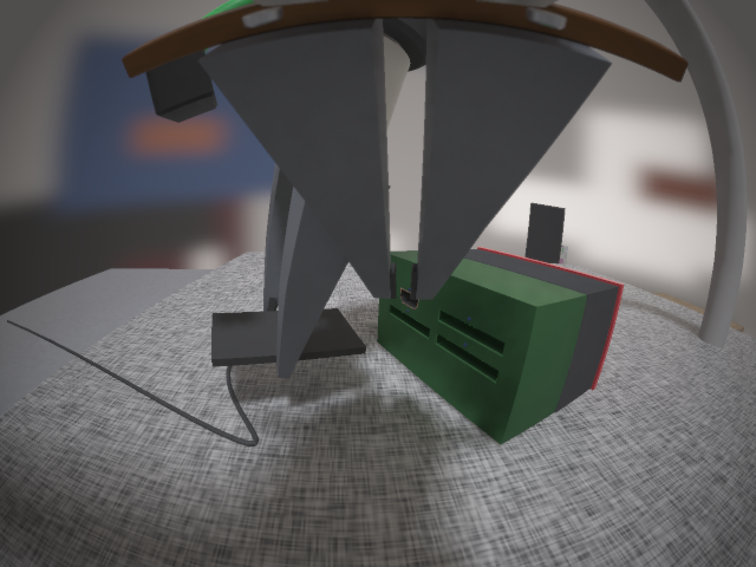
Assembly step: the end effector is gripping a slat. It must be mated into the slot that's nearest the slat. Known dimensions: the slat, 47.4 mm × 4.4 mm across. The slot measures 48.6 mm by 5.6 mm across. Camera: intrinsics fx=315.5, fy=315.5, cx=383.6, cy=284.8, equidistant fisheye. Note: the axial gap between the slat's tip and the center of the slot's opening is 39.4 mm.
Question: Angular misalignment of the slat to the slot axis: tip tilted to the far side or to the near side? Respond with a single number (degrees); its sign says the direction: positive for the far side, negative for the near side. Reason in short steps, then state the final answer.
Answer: If it were straight, the slat would be seen about 69° from end-on
It's seen about 68° from end-on
Its tail end leans 69 - 68 = 1° to the near side, so its tip points to the far side
So: 1
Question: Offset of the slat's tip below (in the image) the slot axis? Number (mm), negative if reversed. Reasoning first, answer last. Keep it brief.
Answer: Tip at (350, 328), slot at (407, 320)
Gap along the axis ≈ 39.4 mm
Pushed straight in, it lands at (406, 320)
Its miss has a component of 0.4 px toward the bottom of the picture
Scale that way ≈ 1.52 px/mm
Offset = 0.4 / 1.52 = 0.3 mm
So: 0.3
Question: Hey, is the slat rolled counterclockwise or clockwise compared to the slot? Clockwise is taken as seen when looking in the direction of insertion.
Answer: clockwise
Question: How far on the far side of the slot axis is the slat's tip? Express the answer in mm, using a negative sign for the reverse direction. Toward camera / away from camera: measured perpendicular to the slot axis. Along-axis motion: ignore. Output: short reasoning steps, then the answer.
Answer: Tip at (350, 328), slot at (407, 320)
Gap along the axis ≈ 39.4 mm
Pushed straight in, it lands at (406, 320)
Its miss has a component of 1.3 px to the far side
Scale that way ≈ 0.78 px/mm
Offset = 1.3 / 0.78 = 1.7 mm
So: 1.7
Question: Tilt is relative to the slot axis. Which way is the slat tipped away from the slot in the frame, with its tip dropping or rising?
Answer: dropping
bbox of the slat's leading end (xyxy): [337, 308, 366, 353]
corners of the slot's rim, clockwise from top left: (389, 304), (429, 329), (428, 338), (389, 312)
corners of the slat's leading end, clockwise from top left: (337, 308), (366, 346), (365, 353), (337, 314)
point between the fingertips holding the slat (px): (273, 344)
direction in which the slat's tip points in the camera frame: [0.88, -0.02, 0.48]
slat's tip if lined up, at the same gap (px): (351, 328)
